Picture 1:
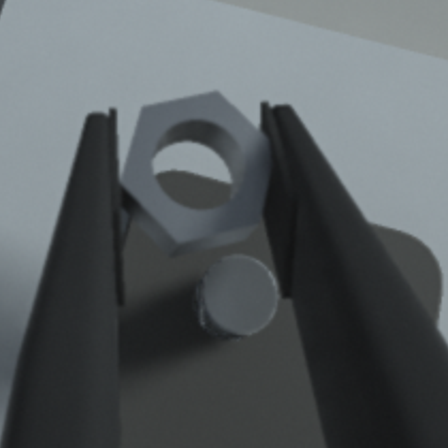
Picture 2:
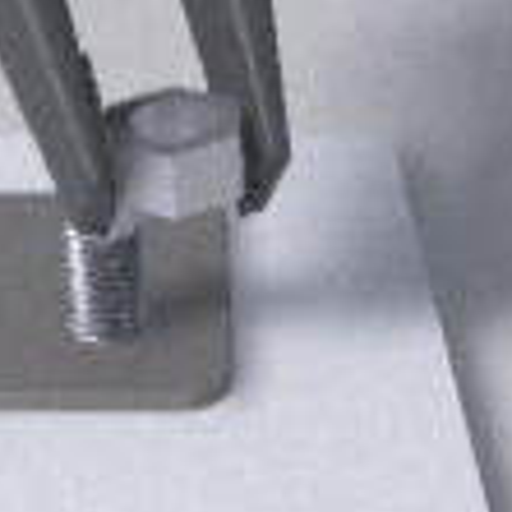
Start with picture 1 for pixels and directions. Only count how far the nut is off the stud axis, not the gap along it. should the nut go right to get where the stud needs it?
yes
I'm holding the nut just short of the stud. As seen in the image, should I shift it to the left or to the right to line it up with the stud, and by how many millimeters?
To the right, 8 mm
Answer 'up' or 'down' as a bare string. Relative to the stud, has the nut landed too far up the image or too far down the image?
up
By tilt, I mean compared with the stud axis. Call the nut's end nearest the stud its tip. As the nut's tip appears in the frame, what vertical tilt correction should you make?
Tip tilted up
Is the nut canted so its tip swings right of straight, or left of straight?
Left
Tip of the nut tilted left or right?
Left
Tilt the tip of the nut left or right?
Right
